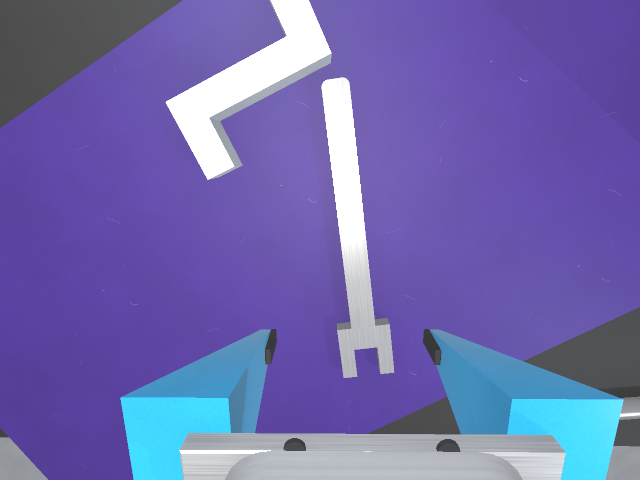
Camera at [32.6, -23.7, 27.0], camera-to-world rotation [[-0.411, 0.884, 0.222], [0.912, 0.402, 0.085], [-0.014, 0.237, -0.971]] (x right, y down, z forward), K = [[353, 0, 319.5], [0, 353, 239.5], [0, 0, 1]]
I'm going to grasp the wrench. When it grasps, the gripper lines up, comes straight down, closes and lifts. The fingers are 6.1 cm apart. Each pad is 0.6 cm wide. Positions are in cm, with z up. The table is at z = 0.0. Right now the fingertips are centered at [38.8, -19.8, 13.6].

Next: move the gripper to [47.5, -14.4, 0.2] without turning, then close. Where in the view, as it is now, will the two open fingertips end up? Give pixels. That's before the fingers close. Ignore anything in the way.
[316, 364] and [388, 364]

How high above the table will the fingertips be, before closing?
0.2 cm

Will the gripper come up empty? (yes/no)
yes

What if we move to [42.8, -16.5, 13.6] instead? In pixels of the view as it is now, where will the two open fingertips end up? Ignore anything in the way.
[309, 435] and [444, 436]

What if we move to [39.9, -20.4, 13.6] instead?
[254, 351] and [398, 351]

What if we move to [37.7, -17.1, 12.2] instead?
[344, 321] and [478, 321]

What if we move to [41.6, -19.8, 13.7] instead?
[252, 387] and [393, 387]
